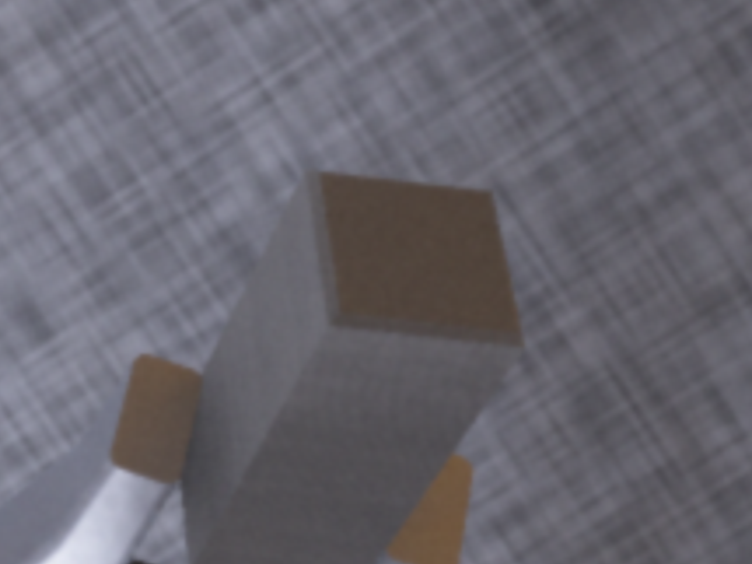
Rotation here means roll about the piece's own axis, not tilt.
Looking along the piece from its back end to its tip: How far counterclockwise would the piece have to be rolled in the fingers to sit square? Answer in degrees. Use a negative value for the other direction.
14.8

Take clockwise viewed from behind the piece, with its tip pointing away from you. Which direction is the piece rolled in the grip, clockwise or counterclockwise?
Clockwise

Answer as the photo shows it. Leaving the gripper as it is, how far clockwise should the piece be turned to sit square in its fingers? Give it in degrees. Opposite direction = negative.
14.8
